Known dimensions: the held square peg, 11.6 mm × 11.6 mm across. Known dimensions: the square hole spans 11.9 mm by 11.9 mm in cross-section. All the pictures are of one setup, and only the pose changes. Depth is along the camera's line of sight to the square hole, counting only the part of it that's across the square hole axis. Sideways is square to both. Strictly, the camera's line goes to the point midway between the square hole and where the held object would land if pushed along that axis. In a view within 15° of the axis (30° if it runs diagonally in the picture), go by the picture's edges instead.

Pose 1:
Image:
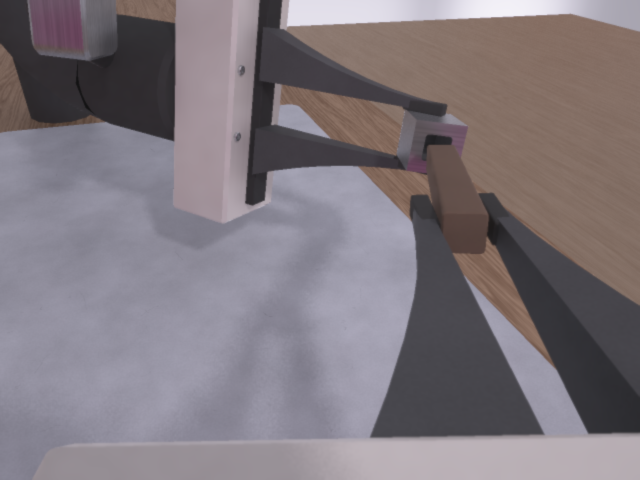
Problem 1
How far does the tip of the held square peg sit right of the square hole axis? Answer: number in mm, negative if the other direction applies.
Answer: -0.3

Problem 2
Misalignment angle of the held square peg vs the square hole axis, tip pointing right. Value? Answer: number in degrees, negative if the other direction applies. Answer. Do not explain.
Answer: +9

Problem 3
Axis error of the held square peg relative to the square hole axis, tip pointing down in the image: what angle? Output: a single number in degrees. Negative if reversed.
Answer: +2
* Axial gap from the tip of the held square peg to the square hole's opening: 9.1 mm

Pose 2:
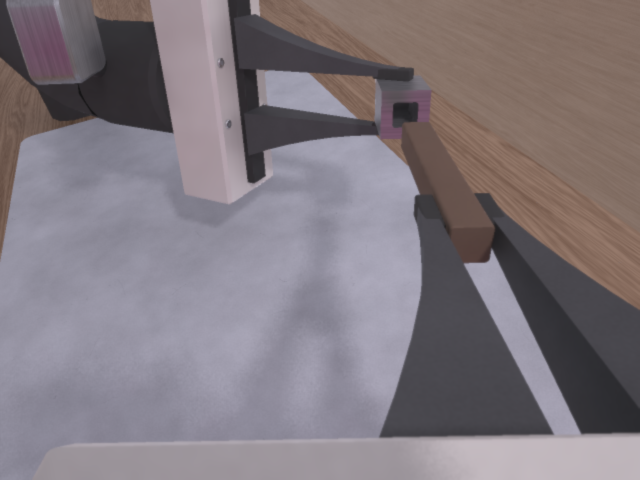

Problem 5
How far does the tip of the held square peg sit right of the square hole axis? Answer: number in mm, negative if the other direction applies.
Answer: 0.0

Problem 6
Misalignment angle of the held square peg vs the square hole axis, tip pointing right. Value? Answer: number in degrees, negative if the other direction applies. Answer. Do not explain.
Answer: 0

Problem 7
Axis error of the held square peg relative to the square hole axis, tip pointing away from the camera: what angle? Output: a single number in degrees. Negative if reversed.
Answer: 0
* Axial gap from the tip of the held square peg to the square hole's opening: 29.8 mm

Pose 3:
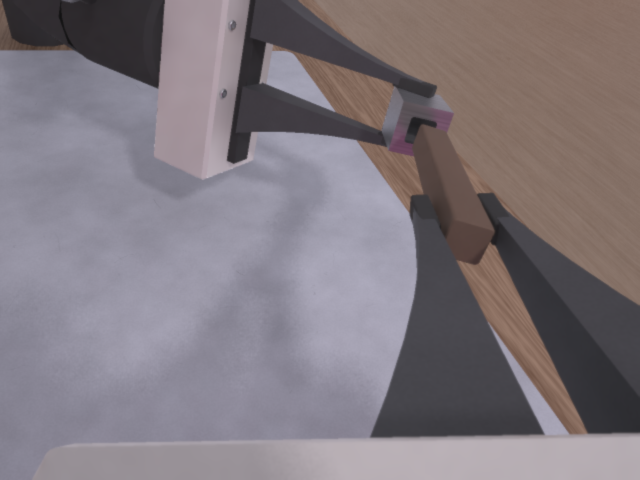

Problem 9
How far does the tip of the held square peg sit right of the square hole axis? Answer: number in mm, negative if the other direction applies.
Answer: +1.4

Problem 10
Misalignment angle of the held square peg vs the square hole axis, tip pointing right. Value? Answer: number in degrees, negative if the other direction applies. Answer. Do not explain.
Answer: +3

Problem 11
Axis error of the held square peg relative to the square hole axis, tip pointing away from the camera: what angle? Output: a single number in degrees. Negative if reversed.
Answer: +4
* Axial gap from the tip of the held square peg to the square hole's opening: 11.6 mm

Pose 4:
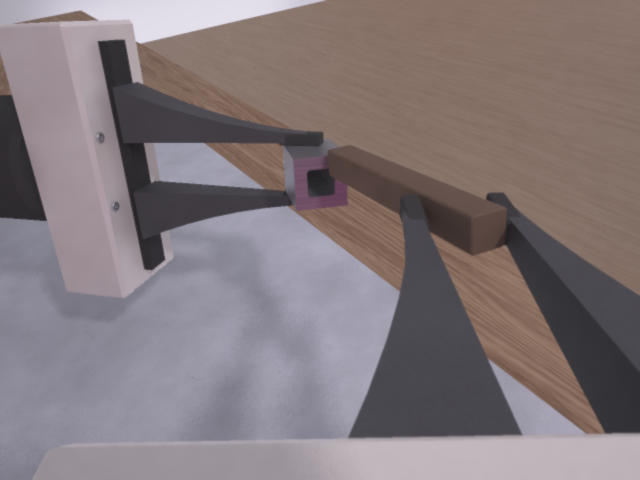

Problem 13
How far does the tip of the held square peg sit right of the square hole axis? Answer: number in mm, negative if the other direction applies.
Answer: +8.0

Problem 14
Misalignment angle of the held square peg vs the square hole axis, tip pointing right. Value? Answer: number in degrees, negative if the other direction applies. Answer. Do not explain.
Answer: -11

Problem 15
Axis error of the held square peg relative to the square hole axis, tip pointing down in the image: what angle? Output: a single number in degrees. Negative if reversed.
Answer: +1
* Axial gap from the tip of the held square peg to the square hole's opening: 1.2 mm

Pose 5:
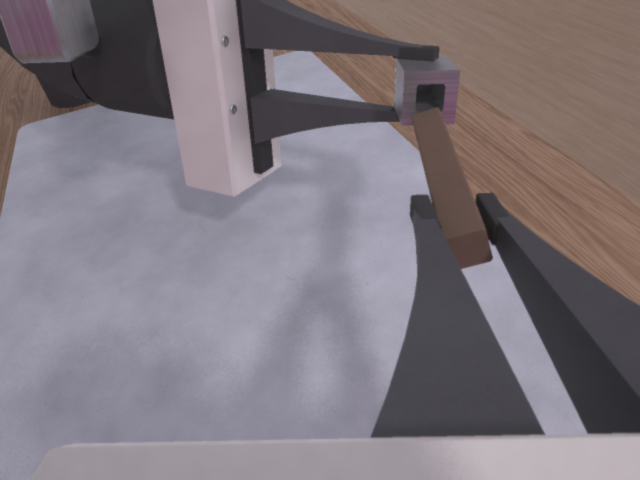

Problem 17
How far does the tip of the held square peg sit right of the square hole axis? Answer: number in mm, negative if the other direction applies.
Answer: -5.6

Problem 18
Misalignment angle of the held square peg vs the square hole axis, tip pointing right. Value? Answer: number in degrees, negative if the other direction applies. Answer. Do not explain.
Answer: +4

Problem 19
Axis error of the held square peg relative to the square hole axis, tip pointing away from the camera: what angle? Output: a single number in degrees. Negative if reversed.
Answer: -1
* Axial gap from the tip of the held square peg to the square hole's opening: 9.0 mm

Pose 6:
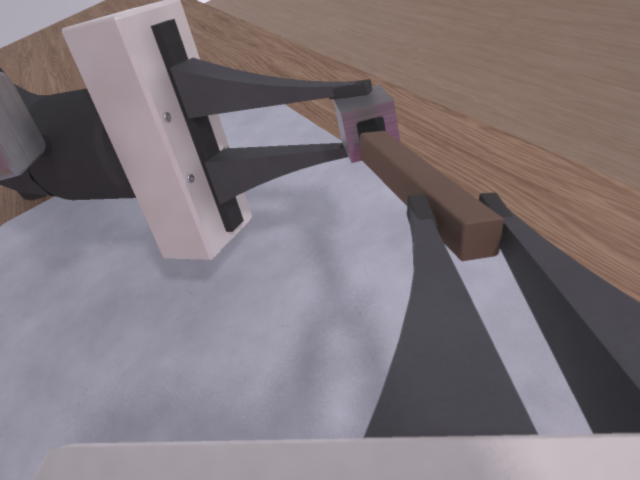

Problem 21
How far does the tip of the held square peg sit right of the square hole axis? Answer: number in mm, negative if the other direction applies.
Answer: -2.4

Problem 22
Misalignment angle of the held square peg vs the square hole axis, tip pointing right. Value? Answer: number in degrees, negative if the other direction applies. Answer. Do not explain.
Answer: -7
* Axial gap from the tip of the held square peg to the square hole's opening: 7.1 mm

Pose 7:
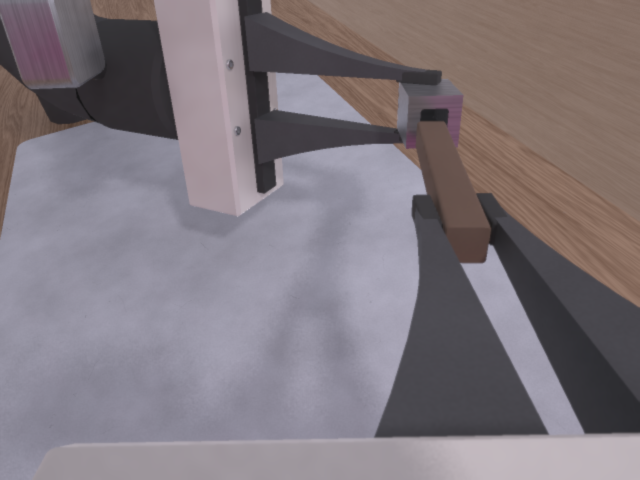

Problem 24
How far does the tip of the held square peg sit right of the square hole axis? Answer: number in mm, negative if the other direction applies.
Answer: -3.9

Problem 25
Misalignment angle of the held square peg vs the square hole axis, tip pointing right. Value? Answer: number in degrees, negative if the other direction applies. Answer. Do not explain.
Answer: +4
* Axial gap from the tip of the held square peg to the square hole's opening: 7.7 mm

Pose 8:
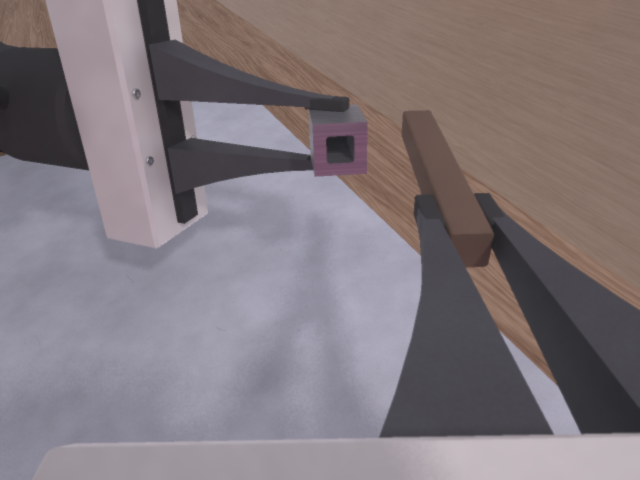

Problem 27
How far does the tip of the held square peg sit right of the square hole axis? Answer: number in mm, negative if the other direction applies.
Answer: +32.0

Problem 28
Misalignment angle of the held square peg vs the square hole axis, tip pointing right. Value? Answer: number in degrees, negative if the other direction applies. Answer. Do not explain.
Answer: +7

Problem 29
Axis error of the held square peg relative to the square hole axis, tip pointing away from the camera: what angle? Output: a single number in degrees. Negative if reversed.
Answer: -3
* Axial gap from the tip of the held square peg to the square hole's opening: 1.5 mm
